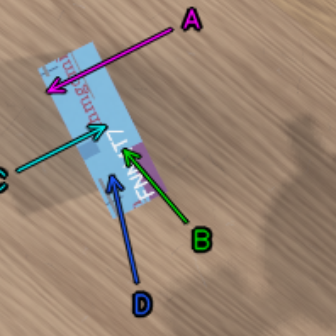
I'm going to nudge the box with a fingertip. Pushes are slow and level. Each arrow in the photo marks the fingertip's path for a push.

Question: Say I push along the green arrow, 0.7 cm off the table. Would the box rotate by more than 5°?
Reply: No.
